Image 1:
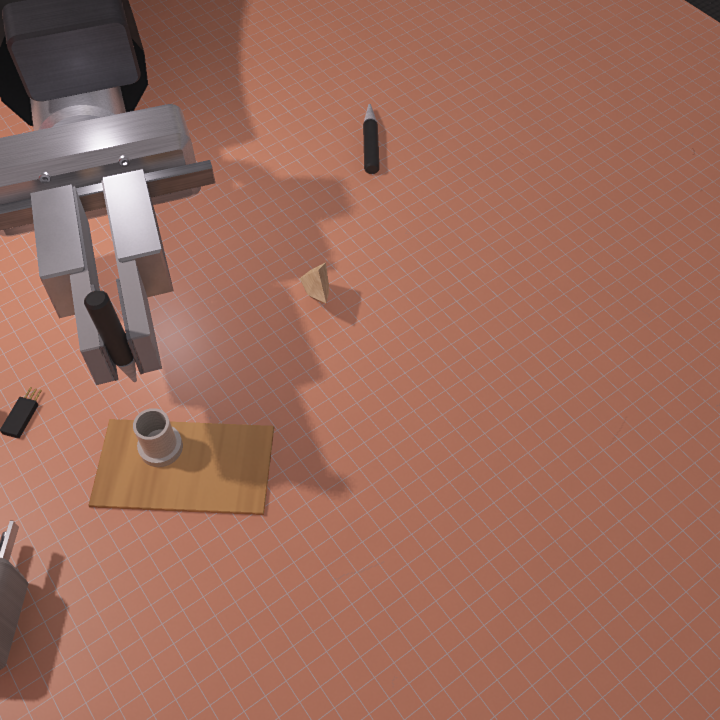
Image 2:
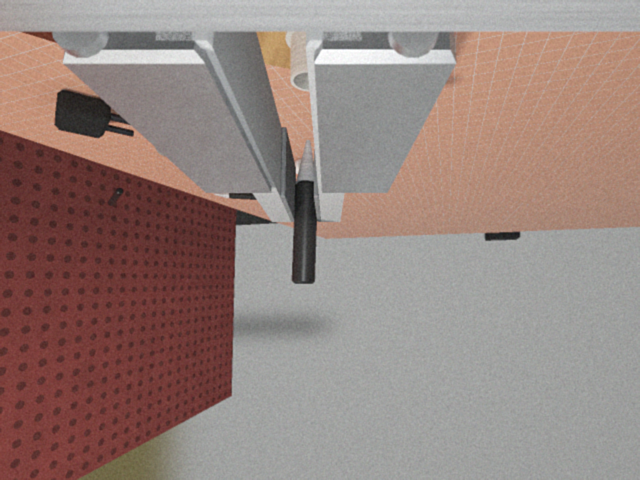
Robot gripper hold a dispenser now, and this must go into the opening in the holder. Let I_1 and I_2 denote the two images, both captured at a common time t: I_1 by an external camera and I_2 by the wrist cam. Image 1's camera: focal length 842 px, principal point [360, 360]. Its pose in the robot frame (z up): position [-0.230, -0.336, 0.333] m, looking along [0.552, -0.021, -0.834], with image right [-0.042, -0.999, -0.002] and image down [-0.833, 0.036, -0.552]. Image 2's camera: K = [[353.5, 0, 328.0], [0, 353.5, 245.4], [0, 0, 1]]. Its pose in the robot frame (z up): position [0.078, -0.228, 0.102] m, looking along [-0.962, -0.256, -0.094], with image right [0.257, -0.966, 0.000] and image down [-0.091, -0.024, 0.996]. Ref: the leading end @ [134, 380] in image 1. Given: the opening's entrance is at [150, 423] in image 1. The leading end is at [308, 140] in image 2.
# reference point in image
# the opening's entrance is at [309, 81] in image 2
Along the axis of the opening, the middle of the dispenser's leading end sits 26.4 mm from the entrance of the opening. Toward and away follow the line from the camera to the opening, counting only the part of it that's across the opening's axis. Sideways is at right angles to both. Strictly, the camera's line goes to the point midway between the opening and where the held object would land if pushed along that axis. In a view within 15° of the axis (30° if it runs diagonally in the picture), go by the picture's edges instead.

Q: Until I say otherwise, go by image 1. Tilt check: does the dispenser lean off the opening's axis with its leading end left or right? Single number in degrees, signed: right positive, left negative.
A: 1
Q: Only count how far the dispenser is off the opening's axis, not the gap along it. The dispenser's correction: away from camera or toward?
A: Toward the camera.
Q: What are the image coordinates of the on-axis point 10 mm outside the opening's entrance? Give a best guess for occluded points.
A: [145, 411]
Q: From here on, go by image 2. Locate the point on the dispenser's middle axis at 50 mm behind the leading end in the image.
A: [303, 273]
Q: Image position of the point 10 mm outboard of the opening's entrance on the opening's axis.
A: [309, 105]
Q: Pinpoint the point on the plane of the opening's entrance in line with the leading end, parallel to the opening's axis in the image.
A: [308, 74]
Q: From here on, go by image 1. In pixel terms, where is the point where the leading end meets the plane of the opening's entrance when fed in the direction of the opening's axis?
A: [148, 413]
